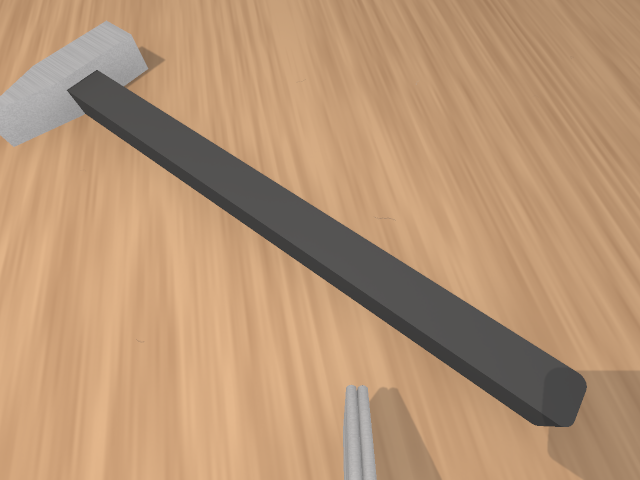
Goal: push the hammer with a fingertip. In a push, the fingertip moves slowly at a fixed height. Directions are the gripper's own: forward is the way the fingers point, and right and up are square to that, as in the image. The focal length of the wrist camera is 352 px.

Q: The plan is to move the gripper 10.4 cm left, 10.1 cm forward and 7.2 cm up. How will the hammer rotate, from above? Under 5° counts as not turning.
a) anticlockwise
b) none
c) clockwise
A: a

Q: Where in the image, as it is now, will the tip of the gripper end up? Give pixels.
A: (139, 117)
